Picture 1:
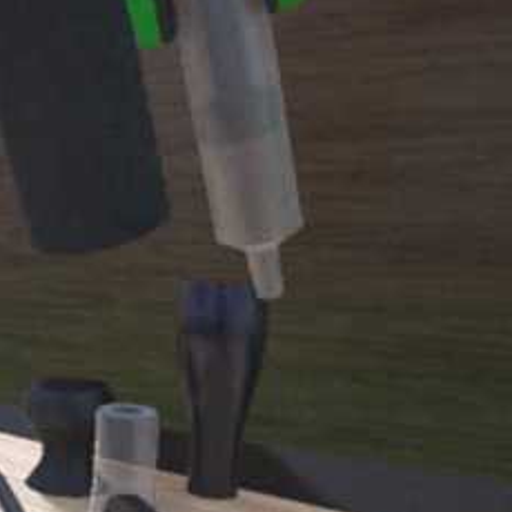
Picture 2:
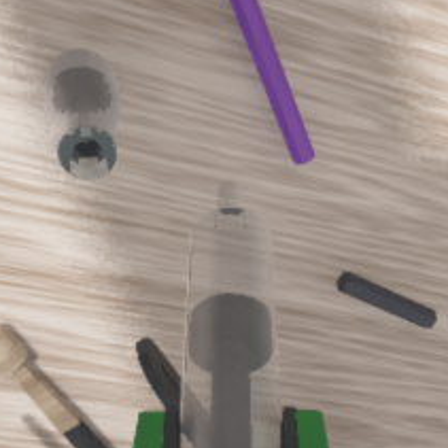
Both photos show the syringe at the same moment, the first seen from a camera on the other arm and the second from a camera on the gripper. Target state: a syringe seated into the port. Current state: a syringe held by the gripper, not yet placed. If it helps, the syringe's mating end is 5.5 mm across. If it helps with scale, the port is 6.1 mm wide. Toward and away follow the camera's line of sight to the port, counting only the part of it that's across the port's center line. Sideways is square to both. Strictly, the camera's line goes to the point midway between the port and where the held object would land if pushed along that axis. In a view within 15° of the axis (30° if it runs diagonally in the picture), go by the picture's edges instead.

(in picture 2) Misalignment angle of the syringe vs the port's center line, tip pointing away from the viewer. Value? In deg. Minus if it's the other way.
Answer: -17

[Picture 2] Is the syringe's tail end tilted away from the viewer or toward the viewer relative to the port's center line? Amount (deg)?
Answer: 17° away

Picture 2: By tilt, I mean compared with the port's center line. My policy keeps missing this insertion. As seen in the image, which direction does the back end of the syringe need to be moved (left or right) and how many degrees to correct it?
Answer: Right, 15 degrees

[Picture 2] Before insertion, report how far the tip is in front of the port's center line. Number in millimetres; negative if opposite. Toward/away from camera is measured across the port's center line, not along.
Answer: -7

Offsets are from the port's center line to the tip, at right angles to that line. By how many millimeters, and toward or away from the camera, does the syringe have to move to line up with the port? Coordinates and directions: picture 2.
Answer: 7 mm toward the camera.
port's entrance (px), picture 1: (127,410)
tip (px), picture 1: (269,293)
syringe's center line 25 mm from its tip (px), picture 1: (247,165)
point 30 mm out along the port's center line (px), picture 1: (134,262)
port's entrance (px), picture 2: (87,153)
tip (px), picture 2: (230,189)
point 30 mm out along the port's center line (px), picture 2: (93,207)
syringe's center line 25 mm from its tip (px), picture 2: (230,291)
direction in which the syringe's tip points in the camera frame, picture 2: [-0.02, -0.74, 0.67]
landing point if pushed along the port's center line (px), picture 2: (207,148)
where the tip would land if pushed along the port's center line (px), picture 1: (260,425)

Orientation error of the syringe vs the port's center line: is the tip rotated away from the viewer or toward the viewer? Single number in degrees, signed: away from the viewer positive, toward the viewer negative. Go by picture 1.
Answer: +19

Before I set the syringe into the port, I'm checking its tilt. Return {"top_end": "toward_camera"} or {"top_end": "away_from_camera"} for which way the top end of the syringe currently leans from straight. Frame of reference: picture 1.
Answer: {"top_end": "toward_camera"}
